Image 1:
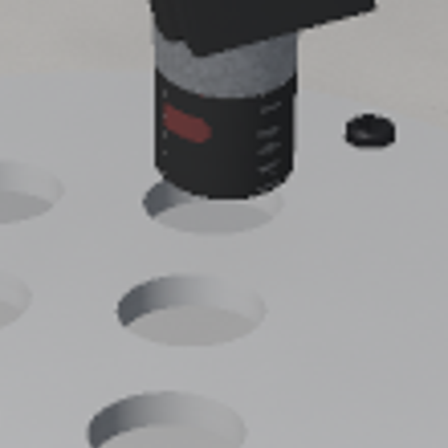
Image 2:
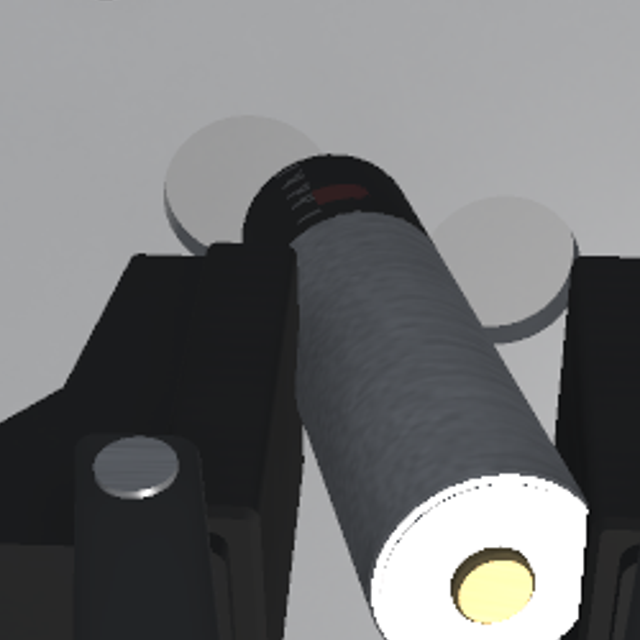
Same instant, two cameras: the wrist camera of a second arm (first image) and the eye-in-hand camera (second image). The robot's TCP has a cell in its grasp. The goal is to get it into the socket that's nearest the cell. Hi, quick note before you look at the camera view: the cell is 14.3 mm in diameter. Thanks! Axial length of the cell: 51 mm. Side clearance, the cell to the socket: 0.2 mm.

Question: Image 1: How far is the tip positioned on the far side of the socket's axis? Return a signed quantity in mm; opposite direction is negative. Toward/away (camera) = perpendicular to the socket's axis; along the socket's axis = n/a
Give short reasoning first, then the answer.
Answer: Image 1: tip at (224, 162), socket at (213, 201)
Image 2: tip at (327, 234), socket at (250, 197)
Let g be the gap along the axis, d the offset away from image 1's camera, and s the offset to the right in image 1
s ≈ 1.2 mm
In image 1 it looks 3.9 mm out along the axis: 0.89 g + 0.46 d = 3.9
In image 2 it looks 6.2 mm across the axis (right is positive): -0.97 d + 0.23 s = 6.2
Solving: g = 7.5 mm, d = -6.1 mm
Answer: -6.1
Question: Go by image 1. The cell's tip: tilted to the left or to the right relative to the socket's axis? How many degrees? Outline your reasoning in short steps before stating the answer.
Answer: Tip at (224, 162)
10 mm back along its center line: (225, 78)
If it were straight, that would be at (222, 72)
The difference has a component of 3.2 px to the right
At about 9.99 px/mm, that's 3.2 / 9.99 = 0.3 mm
Its rear end leans asin(0.3 / 10) = 2° that way, so its tip points to the left
Answer: left, 2°
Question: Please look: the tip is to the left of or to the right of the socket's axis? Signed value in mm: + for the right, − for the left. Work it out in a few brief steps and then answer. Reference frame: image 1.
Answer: Tip at (224, 162), socket at (213, 201)
Gap along the axis ≈ 7.5 mm
Pushed straight in, it lands at (225, 228)
Its miss has a component of 11.5 px to the right
Scale that way ≈ 9.56 px/mm
Offset = 11.5 / 9.56 = 1.2 mm
Answer: 1.2
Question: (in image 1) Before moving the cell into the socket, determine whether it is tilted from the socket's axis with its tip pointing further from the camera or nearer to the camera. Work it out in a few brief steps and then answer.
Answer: If it were straight, the cell would be seen about 64° from end-on
It's seen about 56° from end-on
Its rear end leans 64 - 56 = 8° nearer to the camera, so its tip points further from the camera
Answer: further
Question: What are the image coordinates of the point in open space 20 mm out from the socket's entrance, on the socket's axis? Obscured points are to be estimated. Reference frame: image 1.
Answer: (209, 24)
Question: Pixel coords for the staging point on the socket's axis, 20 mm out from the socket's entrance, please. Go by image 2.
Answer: (254, 299)
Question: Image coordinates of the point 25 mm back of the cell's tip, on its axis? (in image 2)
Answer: (394, 376)
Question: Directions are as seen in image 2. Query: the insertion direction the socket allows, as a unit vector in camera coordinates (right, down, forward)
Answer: [-0.14, -0.51, 0.85]
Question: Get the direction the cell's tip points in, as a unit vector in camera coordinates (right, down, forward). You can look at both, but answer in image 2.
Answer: [-0.28, -0.50, 0.82]
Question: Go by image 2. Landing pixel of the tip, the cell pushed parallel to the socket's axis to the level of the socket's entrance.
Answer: (322, 198)
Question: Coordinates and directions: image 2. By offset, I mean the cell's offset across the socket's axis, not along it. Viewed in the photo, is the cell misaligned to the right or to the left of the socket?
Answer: Right
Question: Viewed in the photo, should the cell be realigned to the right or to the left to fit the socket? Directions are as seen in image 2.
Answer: Left
